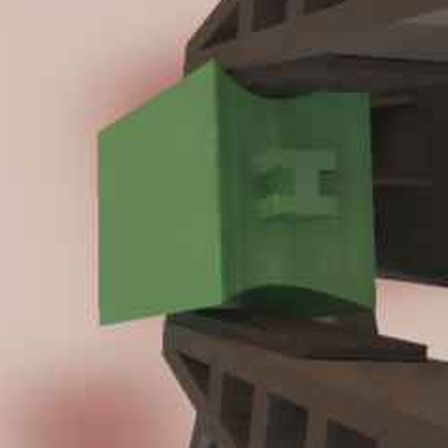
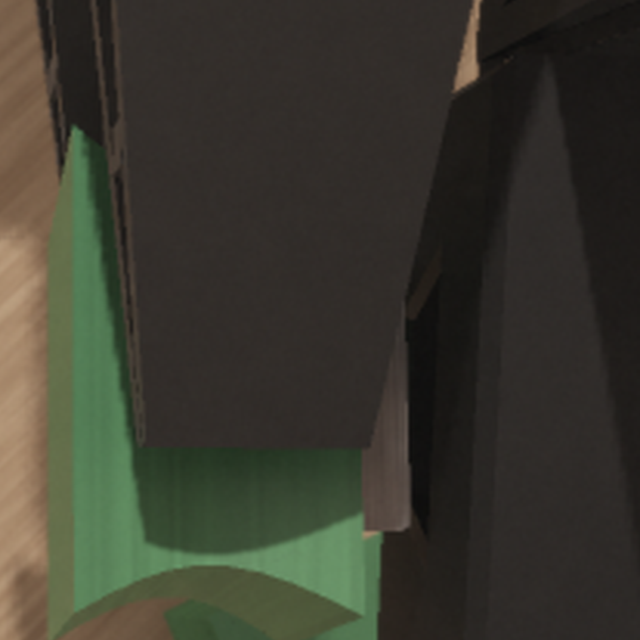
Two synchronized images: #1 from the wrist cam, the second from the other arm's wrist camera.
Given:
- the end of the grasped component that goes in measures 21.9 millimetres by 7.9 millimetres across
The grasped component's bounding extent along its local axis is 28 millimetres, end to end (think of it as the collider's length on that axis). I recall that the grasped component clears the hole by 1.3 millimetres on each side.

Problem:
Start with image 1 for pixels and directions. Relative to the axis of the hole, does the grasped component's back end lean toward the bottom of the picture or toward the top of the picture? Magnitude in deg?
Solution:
0 degrees
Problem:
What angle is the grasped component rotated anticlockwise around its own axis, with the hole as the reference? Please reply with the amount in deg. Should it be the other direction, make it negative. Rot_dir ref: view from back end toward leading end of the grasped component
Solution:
12
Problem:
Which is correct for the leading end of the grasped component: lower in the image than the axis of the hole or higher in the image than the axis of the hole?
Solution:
lower
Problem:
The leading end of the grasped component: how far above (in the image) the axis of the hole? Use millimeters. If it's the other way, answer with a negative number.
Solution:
-11
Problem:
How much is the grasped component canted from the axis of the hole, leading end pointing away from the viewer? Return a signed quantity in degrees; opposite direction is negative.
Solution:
-1
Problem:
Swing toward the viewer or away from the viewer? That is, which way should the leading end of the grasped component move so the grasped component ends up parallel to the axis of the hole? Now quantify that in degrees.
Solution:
away, 1 degree
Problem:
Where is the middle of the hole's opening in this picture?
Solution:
(366, 142)
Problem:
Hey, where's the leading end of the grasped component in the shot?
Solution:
(331, 216)
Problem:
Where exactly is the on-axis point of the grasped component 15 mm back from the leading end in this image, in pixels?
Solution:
(235, 211)
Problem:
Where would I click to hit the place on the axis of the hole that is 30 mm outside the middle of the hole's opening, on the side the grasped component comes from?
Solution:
(174, 130)
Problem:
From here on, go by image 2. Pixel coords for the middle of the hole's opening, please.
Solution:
(415, 407)
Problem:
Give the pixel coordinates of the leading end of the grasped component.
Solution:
(395, 408)
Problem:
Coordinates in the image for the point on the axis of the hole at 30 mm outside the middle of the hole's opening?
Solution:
(79, 400)
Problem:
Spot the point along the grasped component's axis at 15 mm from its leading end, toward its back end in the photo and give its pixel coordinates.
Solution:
(214, 407)
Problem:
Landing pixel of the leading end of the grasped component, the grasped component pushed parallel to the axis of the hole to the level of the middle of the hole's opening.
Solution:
(450, 409)
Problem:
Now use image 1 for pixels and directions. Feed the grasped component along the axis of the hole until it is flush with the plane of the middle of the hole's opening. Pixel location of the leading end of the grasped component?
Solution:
(358, 217)
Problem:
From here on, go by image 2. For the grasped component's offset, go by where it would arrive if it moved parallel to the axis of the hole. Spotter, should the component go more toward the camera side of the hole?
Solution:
No
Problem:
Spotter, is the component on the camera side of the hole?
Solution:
Yes
